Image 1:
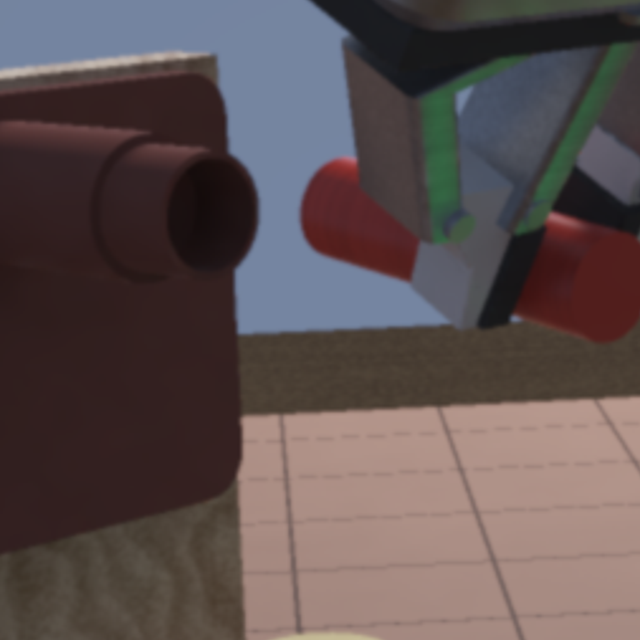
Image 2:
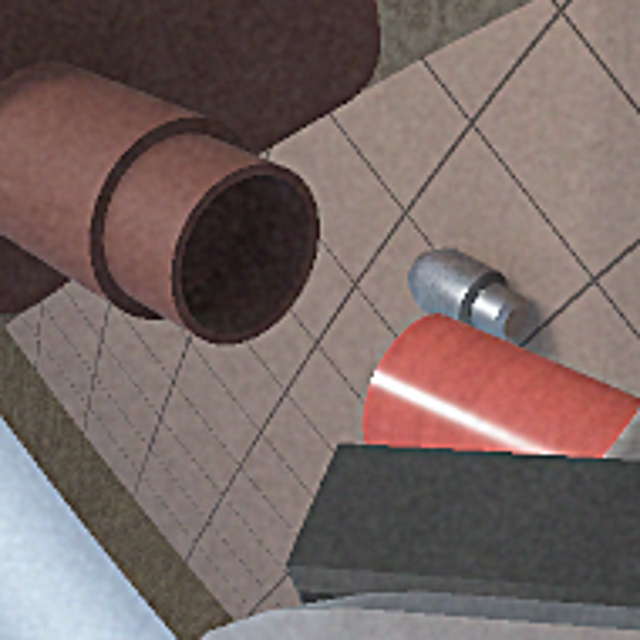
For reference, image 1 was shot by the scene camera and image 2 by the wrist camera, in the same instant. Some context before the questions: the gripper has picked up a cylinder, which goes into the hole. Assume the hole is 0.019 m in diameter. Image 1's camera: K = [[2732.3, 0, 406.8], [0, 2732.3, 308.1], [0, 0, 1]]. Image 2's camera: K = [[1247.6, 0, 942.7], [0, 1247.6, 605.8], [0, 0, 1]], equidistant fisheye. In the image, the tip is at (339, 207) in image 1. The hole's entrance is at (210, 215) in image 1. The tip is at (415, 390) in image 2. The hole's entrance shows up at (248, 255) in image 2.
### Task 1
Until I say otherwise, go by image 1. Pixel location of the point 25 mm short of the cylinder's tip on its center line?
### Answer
(446, 239)
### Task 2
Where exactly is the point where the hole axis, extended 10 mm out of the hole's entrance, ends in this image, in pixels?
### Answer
(251, 219)
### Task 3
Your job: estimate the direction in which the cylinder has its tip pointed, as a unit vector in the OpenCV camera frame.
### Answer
[-0.65, -0.21, 0.72]
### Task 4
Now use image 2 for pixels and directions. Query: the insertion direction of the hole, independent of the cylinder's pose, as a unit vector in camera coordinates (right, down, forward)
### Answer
[-0.87, -0.44, 0.23]
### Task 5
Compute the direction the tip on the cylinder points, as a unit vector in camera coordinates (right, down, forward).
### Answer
[-0.91, -0.41, 0.11]
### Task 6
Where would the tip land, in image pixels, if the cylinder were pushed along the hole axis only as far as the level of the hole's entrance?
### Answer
(226, 288)
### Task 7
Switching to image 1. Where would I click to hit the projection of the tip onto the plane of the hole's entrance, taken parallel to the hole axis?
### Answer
(200, 193)
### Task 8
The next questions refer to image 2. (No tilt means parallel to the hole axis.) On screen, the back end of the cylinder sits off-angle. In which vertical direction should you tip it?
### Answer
Down
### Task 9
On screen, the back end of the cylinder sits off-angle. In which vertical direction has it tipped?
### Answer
Up
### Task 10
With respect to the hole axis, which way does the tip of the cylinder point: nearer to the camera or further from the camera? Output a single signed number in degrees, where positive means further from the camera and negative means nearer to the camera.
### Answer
-7
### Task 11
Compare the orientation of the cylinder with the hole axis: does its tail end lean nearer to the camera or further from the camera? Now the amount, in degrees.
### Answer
7 degrees further
